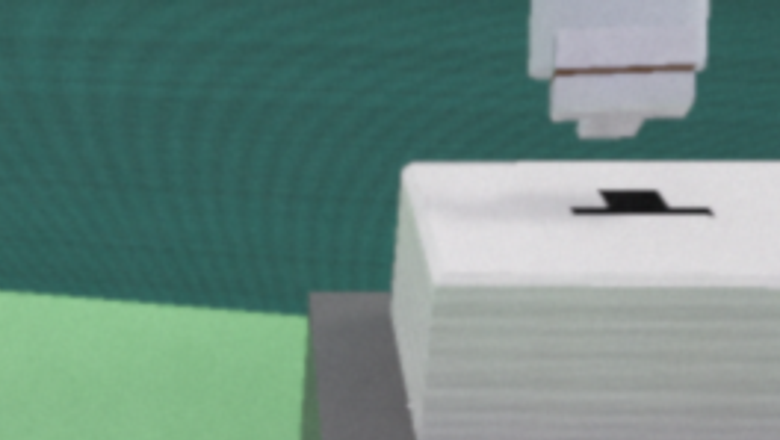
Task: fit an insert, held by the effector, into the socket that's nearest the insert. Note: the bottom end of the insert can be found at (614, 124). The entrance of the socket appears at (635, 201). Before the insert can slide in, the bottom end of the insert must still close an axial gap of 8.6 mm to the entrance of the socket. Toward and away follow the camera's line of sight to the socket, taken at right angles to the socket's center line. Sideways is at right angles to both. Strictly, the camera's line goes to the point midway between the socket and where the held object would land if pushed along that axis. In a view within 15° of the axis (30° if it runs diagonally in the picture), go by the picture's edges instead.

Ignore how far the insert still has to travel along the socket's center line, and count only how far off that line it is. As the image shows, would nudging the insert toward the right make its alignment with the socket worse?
No
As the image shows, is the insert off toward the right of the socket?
No
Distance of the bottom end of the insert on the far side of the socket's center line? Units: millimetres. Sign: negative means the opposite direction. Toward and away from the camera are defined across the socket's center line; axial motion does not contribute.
0.0
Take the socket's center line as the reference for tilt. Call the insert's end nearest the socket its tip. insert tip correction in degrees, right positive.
-4
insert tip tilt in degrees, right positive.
4
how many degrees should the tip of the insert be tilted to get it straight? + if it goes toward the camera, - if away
-22°
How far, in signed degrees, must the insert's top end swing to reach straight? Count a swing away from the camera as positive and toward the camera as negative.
-22°
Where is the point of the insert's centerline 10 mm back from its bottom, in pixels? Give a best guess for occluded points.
(617, 34)
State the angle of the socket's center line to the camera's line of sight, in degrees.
78°
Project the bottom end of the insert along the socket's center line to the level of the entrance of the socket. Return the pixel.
(605, 201)
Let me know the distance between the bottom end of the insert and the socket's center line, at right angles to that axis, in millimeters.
3.2 mm
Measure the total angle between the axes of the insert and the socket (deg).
23°
